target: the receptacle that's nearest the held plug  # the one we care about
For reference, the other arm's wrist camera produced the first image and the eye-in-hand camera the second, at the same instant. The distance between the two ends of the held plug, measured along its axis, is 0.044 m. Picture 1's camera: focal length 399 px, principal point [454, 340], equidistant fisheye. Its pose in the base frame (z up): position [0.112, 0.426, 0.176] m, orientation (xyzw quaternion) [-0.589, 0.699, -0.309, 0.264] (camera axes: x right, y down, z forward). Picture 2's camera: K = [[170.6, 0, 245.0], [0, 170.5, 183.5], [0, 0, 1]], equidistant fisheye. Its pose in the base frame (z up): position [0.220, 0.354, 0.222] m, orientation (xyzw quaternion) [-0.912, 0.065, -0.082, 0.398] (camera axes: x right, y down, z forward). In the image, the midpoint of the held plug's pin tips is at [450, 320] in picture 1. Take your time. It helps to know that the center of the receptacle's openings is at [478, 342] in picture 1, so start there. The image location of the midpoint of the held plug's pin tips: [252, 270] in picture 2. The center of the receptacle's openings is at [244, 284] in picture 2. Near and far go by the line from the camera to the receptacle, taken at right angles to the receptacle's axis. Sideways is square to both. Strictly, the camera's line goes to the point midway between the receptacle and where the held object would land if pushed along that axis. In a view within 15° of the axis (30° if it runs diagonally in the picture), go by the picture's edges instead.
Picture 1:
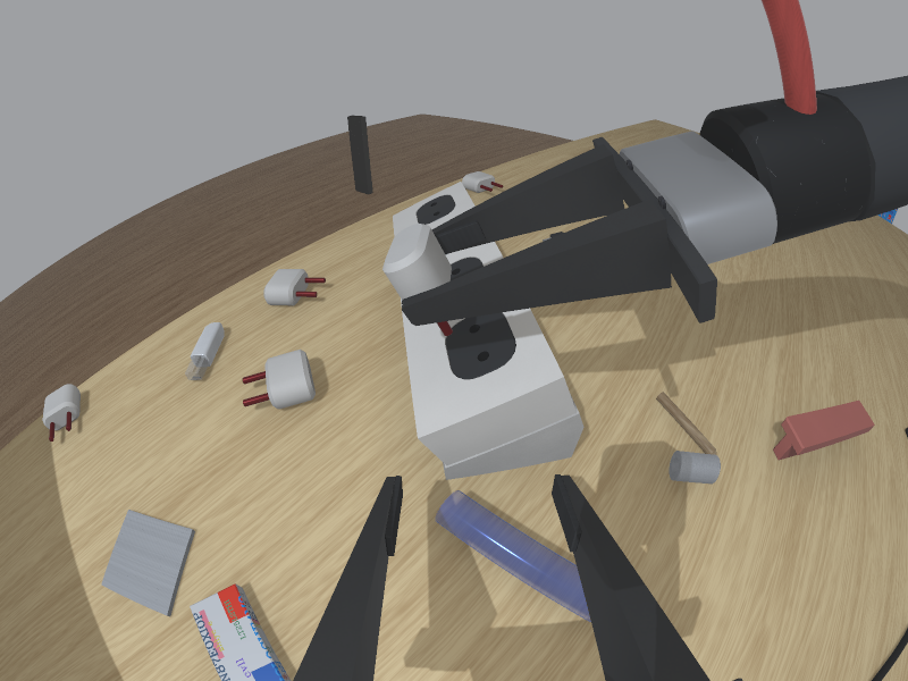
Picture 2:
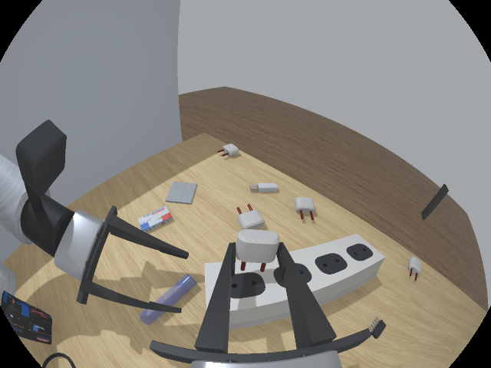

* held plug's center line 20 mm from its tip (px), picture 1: [430, 286]
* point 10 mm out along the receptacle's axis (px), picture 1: [470, 327]
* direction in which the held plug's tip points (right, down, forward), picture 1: [0.42, 0.70, 0.58]
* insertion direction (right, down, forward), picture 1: [0.41, 0.63, 0.66]
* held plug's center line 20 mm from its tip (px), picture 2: [255, 255]
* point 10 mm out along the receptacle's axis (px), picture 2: [244, 278]
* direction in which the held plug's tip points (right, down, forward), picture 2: [-0.11, 0.95, 0.30]
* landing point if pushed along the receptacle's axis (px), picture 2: [251, 277]
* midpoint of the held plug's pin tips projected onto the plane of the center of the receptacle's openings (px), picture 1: [459, 335]
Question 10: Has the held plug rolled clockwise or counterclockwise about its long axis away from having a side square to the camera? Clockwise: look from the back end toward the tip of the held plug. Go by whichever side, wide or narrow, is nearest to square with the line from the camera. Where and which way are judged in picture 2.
counterclockwise
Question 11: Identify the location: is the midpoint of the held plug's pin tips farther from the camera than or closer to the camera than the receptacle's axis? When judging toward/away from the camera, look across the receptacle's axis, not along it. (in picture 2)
farther
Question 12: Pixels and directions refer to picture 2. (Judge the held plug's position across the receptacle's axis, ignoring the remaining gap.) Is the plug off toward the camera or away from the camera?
away from the camera
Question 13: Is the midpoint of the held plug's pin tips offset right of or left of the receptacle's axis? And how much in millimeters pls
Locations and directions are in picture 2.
7 mm right
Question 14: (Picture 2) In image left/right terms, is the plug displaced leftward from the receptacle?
No
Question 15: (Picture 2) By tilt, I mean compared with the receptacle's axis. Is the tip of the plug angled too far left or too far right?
Too far left
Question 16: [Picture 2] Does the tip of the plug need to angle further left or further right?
Further right
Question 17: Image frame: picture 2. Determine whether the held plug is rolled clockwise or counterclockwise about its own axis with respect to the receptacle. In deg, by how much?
12 deg clockwise
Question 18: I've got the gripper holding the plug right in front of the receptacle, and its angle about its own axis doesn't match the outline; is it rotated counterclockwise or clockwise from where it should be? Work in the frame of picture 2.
It's rotated 12° clockwise from where it should be.
